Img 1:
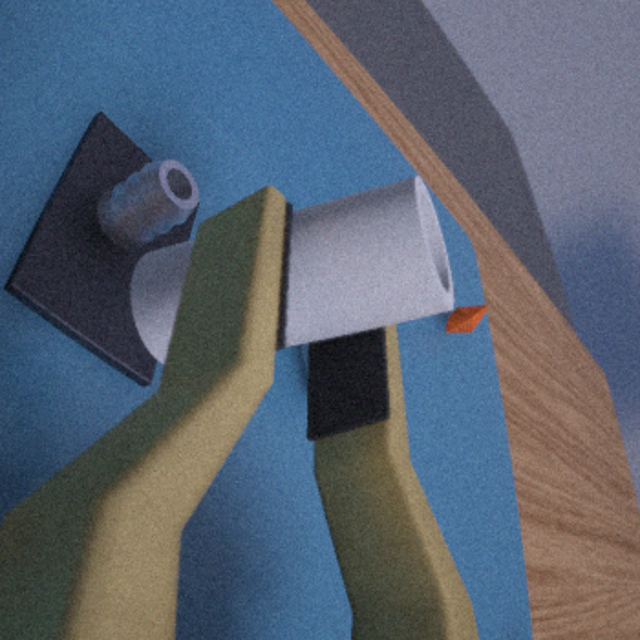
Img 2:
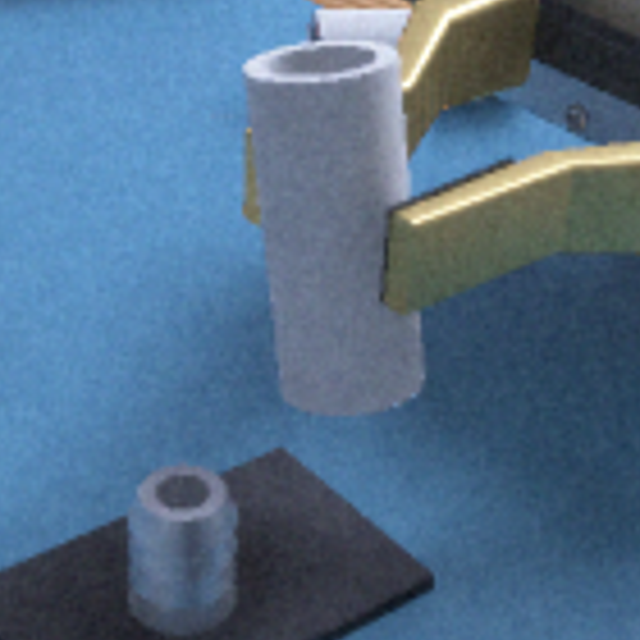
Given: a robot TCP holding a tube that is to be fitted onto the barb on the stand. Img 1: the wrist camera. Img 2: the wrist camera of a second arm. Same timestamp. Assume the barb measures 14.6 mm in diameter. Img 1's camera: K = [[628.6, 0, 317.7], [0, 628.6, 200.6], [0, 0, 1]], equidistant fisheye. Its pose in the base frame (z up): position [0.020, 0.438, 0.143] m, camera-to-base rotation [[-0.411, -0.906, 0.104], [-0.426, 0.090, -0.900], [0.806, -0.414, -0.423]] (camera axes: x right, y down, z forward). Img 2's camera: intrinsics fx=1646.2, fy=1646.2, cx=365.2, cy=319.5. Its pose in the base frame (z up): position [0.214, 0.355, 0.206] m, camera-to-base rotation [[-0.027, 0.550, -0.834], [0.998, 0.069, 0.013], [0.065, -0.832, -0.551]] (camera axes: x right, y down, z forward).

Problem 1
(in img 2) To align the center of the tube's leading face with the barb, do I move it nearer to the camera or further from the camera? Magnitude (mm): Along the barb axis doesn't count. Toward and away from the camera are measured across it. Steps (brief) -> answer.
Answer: Img 2: leading end at (352, 384), barb at (182, 492)
Img 1: leading end at (165, 309), barb at (179, 184)
Let g be the gap along the axis, d the offset away from img 2's camera, and s the offset to the right in img 2
s ≈ 22.4 mm
In img 2 it looks 14.9 mm out along the axis: 0.77 g + 0.64 d - 0.04 s = 14.9
In img 1 it looks 16.7 mm across the axis (down is positive): 0.98 d - 0.22 s = 16.7
Solving: g = 2.2 mm, d = 22.1 mm
=> 22.1 mm nearer
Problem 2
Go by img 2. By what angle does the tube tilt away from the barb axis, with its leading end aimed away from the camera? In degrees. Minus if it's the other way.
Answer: -10
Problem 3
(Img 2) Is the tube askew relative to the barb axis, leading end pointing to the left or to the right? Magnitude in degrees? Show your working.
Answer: Leading end at (352, 384)
30 mm back along its center line: (333, 183)
If it were straight, that would be at (366, 199)
The difference has a component of 32.8 px to the left
At about 7.53 px/mm, that's 32.8 / 7.53 = 4.4 mm
Its tail end leans asin(4.4 / 30) = 8° that way, so its leading end points to the right
=> 8° right
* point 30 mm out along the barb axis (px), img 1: (295, 114)
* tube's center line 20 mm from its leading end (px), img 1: (269, 284)
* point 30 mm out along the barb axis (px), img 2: (183, 298)
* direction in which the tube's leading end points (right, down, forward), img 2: [0.09, 0.91, 0.40]
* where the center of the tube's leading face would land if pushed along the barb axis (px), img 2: (351, 398)
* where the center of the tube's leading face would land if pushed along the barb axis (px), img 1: (156, 313)
